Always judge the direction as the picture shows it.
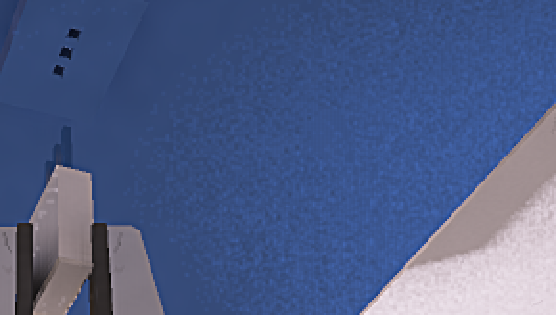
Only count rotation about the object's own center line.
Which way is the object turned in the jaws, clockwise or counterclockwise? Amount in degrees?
19° clockwise
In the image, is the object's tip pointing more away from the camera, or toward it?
Away
